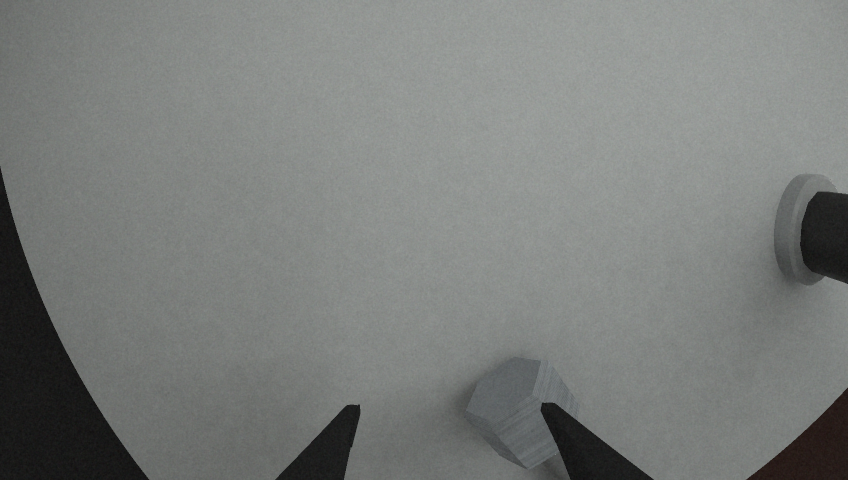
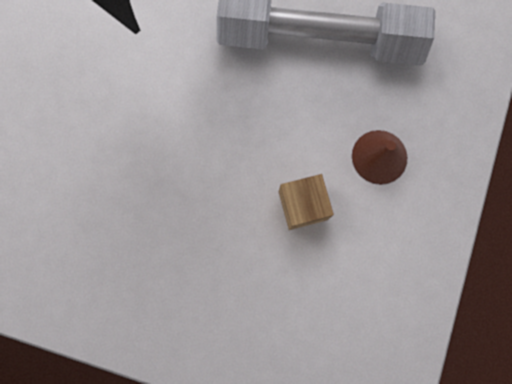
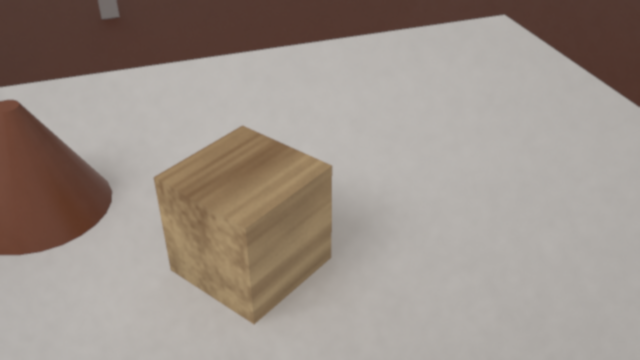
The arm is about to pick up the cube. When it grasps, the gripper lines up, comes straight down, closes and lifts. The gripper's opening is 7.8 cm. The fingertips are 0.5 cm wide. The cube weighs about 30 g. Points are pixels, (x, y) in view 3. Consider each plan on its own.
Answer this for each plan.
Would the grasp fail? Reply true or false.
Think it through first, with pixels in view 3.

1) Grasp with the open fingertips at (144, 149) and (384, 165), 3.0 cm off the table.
Way in: clear.
The fingers overlap it by 0.7 cm from their tips.
They meet a corner or a slope.
That's too steep for friction to hold.
Answer: true

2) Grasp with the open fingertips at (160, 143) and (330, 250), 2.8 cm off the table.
Way in: clear.
The fingers overlap it by 0.9 cm from their tips.
Width at the pads: 3.6 cm
Once gripped, the pads press on it head-on.
Weight: about 30 g
Center of mass: (248, 220), 0.1 cm horizontally from the middle of where it's gripped
The pads can hold that.
Answer: false
